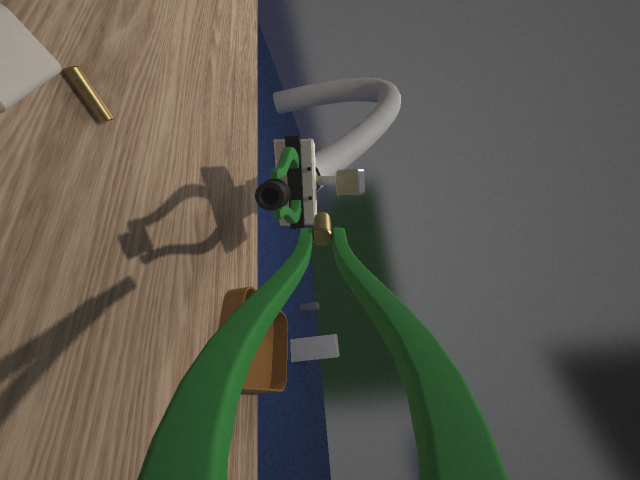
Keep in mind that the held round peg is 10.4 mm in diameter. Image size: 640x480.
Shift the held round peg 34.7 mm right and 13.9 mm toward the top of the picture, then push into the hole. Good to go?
Not yet. That move goes the wrong way. Tilt the held round peg's tail end 4° toward the top of the picture, pivoting on its tip. Move the held round peg 34.7 mm left and 13.9 mm toward the top of the picture. Then push it straight in.
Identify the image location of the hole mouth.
[269, 196]
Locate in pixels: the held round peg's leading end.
[322, 219]
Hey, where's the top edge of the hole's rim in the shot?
[268, 187]
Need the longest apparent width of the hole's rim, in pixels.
18 px
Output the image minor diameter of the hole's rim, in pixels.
17 px
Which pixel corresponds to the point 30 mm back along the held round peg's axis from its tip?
[322, 234]
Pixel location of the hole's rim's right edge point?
[278, 196]
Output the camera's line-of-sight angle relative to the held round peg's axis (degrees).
16°
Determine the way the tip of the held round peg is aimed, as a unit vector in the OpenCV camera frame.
[-0.02, -0.32, 0.95]
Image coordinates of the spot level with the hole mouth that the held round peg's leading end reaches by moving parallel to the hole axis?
[322, 217]
